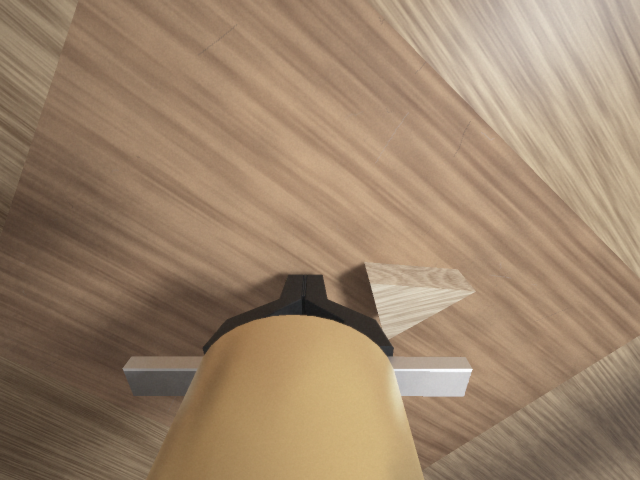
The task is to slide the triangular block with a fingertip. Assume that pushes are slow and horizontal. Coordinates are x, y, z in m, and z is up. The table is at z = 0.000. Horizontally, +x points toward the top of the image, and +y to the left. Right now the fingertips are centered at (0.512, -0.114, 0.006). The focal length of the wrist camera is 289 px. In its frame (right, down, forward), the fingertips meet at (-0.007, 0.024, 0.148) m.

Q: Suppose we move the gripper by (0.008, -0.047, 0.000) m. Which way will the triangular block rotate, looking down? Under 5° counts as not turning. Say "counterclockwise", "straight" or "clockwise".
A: clockwise
